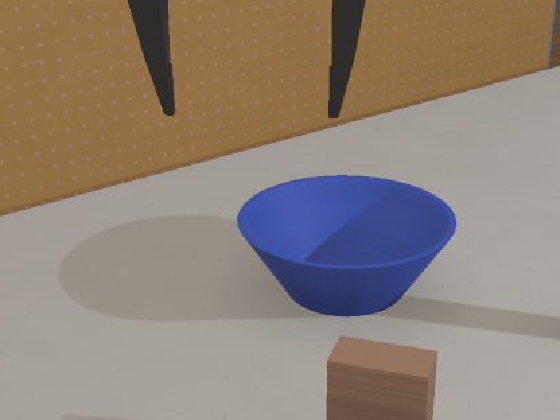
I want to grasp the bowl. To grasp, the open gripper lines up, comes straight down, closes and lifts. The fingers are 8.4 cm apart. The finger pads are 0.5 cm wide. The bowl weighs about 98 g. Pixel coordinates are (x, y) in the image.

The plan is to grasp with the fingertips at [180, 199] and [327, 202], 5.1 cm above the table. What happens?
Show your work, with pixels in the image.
Way in: clear.
Between the pads: nothing. They close 0.6 cm short of it.
Answer: The fingers miss it, and close on air.
